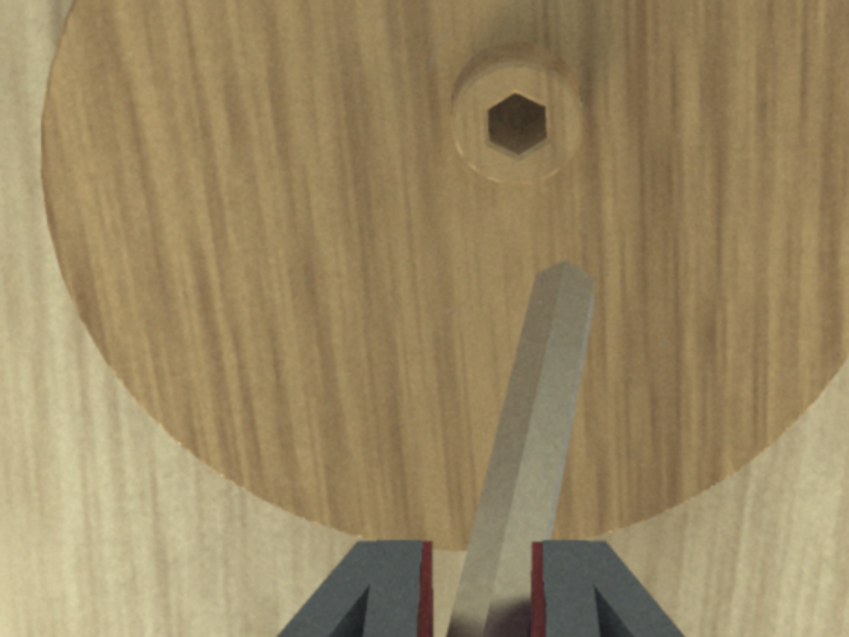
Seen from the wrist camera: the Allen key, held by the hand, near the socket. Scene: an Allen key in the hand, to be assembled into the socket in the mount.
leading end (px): (565, 288)
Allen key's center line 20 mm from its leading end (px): (536, 419)
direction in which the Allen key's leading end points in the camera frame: [0.12, -0.51, 0.85]
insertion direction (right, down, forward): [-0.02, -0.49, 0.87]
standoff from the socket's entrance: 24.9 mm
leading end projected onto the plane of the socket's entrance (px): (555, 166)
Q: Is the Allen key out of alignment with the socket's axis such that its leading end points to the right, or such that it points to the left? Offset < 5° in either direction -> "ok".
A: right
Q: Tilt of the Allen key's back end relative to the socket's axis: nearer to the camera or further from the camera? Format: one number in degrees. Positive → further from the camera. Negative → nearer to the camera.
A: 1
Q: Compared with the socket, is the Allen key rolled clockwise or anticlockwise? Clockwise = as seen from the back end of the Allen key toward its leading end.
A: clockwise
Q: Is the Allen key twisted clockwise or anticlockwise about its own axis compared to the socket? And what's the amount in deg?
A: 4° clockwise
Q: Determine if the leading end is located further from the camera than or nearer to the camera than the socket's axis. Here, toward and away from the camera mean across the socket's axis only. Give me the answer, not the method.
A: further
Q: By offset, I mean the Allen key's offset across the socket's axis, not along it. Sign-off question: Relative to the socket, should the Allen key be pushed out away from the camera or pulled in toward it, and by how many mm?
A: In toward the camera, 4.3 mm
